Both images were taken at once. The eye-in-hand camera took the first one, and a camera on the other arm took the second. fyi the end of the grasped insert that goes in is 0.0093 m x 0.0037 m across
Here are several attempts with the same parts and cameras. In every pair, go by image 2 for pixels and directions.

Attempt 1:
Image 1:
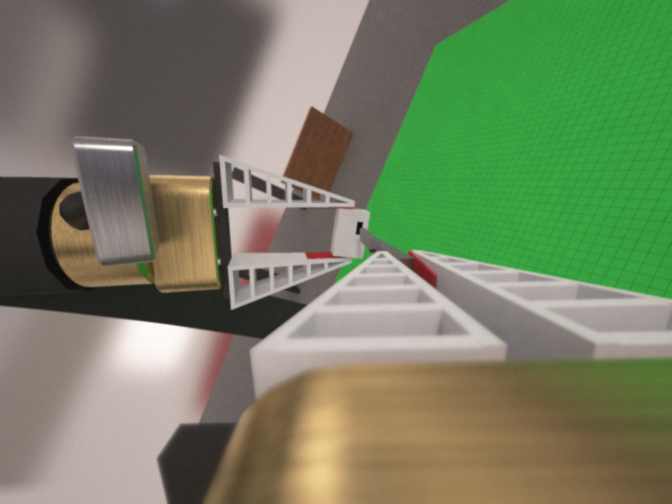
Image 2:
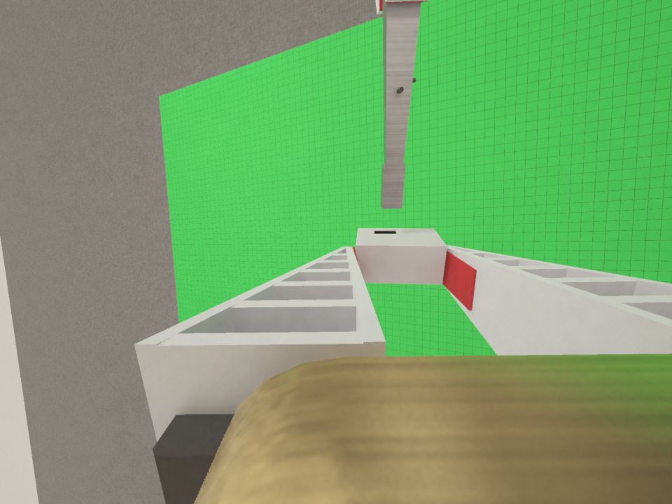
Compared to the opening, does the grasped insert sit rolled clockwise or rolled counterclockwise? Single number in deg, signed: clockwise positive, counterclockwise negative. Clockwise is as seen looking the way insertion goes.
-9
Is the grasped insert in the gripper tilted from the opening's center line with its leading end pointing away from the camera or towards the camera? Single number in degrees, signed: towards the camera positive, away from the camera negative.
1
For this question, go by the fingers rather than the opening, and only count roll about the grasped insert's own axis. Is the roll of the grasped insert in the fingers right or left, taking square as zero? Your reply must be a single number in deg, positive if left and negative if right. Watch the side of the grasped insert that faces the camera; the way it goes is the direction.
0
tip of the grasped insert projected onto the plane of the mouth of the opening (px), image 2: (390, 232)
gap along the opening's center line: 12 mm

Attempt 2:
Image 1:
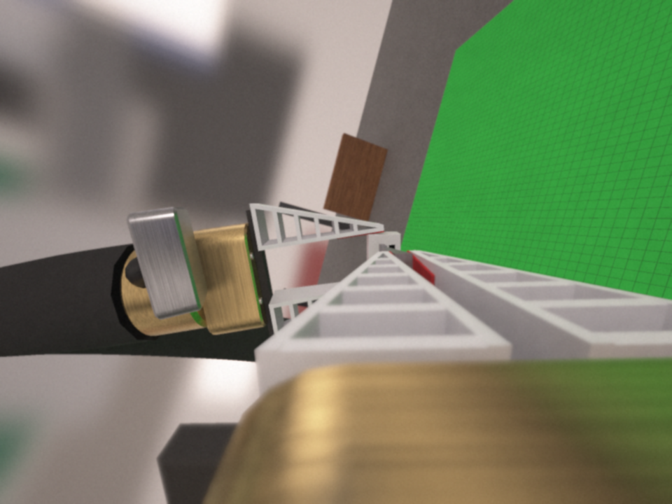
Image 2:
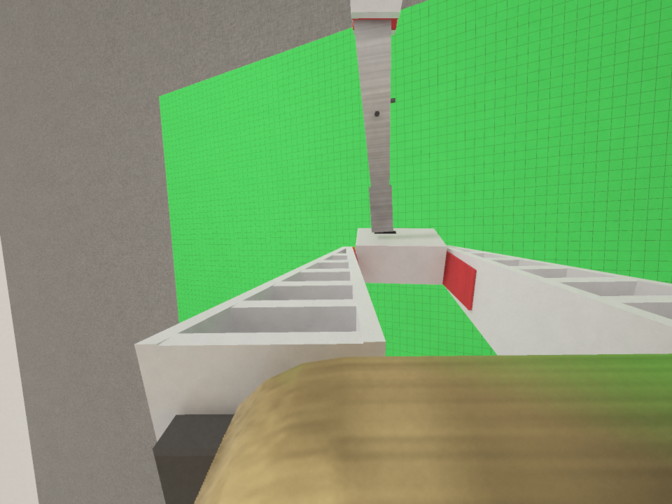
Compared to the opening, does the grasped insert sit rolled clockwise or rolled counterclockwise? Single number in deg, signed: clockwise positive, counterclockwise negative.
0
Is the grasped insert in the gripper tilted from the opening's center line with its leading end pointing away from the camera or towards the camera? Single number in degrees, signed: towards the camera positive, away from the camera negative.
-1
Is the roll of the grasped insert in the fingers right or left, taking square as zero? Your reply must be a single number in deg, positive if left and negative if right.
0
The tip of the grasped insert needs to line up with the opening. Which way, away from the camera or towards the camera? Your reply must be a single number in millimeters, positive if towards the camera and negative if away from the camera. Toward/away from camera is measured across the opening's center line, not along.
-8
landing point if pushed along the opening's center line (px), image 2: (381, 237)
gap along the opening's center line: 3 mm

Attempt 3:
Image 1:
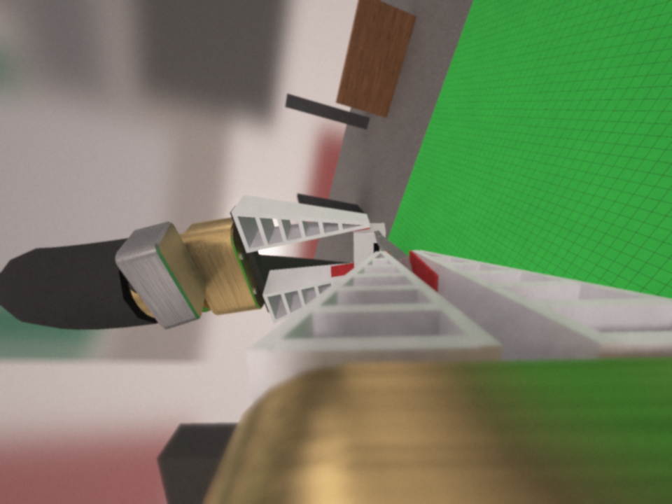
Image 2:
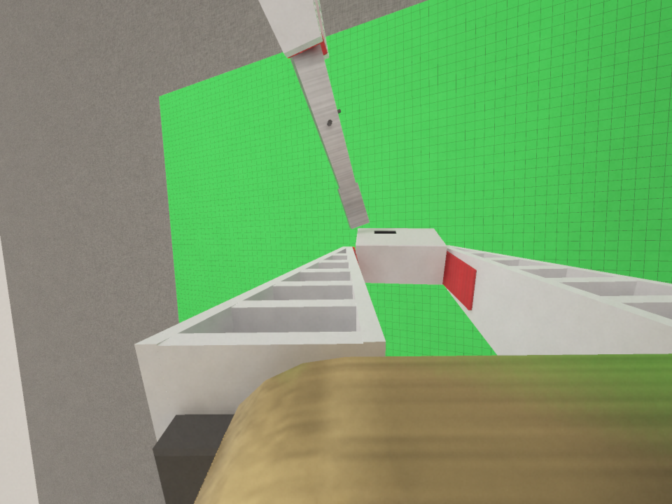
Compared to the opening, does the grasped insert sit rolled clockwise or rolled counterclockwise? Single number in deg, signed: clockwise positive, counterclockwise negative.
-17
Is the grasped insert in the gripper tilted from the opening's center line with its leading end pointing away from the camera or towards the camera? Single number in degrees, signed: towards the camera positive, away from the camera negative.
5
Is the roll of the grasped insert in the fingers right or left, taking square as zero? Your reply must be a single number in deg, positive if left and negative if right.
-17
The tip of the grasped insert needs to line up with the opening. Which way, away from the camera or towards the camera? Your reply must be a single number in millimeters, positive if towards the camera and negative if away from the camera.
0
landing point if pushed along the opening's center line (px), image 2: (359, 231)
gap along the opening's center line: 3 mm

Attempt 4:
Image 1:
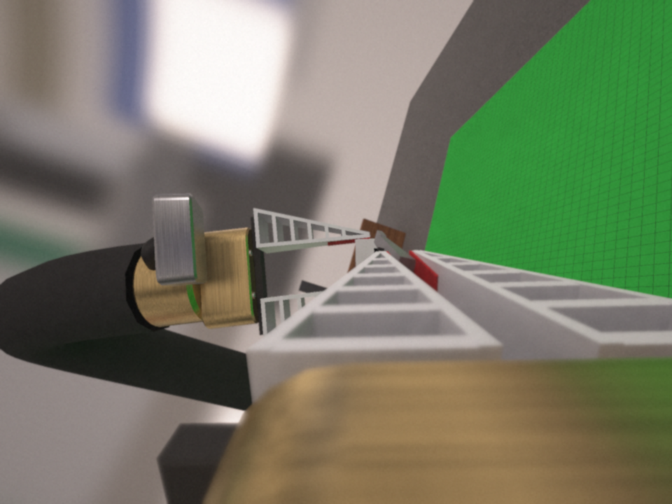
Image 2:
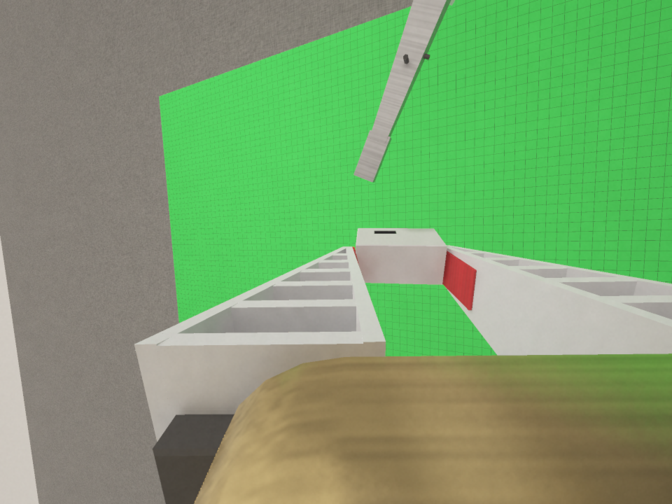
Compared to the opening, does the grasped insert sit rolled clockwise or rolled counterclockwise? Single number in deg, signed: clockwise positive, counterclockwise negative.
16
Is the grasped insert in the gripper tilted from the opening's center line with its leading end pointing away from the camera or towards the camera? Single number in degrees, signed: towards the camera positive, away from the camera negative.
6
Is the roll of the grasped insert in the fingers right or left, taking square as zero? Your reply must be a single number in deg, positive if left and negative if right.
16
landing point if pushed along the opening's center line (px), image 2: (363, 232)
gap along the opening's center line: 25 mm

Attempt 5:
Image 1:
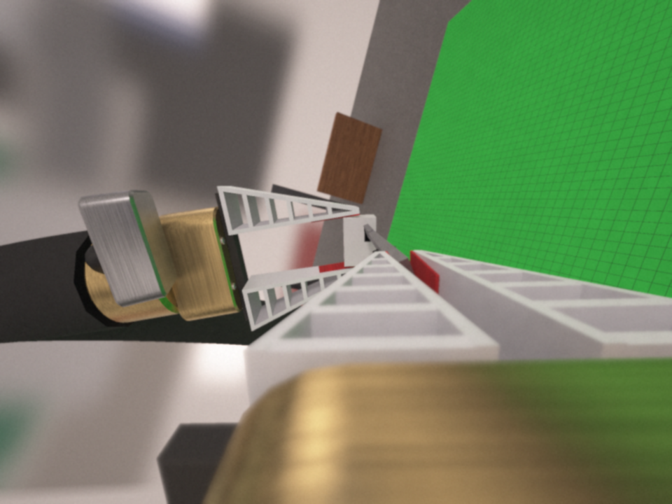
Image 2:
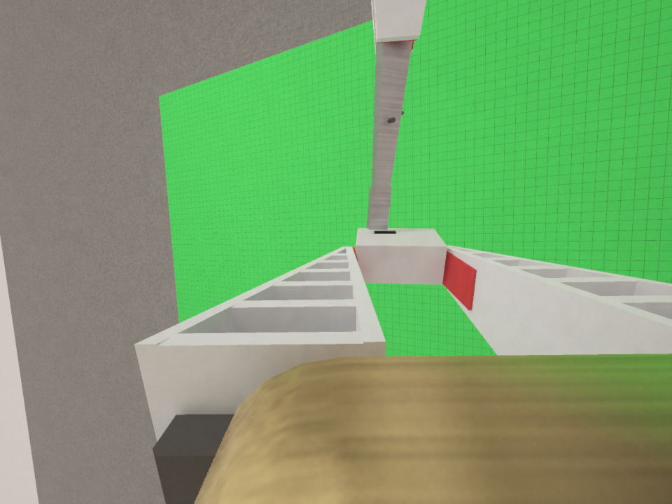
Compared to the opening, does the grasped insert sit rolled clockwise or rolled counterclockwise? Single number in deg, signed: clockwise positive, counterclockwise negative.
-22
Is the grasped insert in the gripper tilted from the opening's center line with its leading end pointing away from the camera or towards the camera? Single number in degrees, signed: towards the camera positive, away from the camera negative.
6
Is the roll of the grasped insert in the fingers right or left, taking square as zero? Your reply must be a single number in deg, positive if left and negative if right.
-22
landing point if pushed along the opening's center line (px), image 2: (376, 232)
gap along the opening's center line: 2 mm
